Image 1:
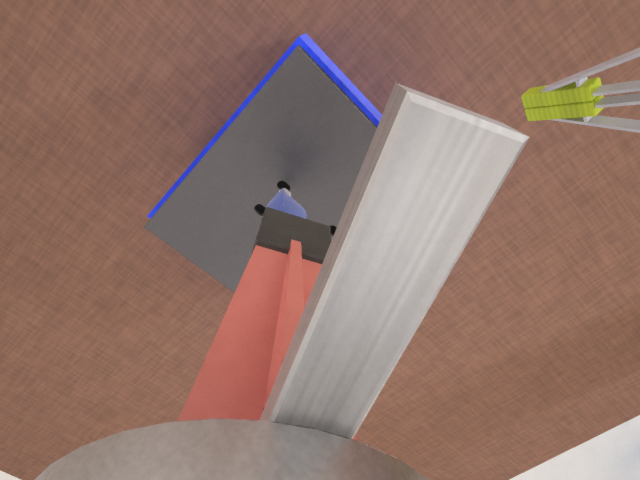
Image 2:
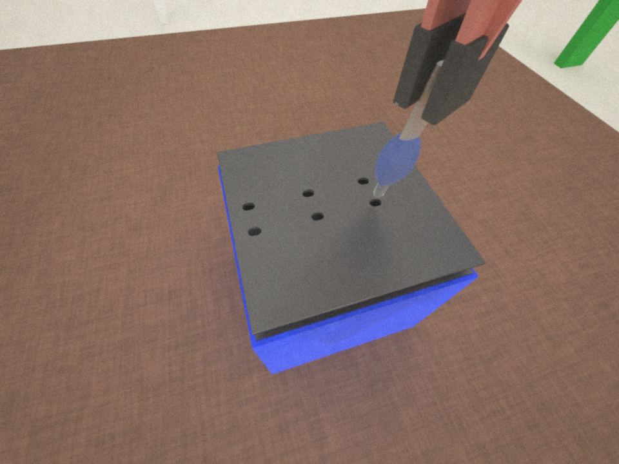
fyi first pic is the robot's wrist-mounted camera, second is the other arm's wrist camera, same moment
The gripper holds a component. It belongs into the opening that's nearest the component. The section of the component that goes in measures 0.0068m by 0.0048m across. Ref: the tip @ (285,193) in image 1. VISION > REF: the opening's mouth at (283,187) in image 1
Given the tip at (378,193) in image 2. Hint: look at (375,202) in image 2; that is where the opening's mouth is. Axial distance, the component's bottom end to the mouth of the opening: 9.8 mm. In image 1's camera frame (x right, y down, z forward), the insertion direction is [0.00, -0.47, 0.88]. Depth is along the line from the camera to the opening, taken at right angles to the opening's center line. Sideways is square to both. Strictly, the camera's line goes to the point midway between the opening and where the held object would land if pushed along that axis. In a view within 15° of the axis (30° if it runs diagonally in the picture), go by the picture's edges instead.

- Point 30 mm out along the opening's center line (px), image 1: (278,209)
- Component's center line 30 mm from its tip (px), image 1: (286,210)
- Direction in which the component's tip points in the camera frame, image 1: [-0.10, -0.37, 0.93]
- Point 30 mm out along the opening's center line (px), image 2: (387,167)
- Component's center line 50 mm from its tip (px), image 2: (412,131)
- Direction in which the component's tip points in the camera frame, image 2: [-0.07, 0.42, 0.91]
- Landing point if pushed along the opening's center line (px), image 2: (374,204)
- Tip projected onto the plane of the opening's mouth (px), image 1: (286,187)
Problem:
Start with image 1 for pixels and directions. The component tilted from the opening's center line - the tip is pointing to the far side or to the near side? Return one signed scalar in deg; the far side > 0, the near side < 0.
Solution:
8
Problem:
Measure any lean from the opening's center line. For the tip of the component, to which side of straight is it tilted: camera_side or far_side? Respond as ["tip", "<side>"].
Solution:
["tip", "far_side"]
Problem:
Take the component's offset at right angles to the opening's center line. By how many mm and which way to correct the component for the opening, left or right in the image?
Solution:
1.5 mm left
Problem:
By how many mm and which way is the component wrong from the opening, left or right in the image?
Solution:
1.5 mm right
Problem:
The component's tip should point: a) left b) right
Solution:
b
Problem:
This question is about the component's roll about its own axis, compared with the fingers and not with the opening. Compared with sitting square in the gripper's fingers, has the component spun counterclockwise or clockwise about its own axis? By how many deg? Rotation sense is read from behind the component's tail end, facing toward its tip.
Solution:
Clockwise, 26°
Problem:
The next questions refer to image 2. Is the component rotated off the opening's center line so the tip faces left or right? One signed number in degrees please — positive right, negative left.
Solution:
-6
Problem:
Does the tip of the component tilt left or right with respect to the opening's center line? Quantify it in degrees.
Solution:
Left, 6°
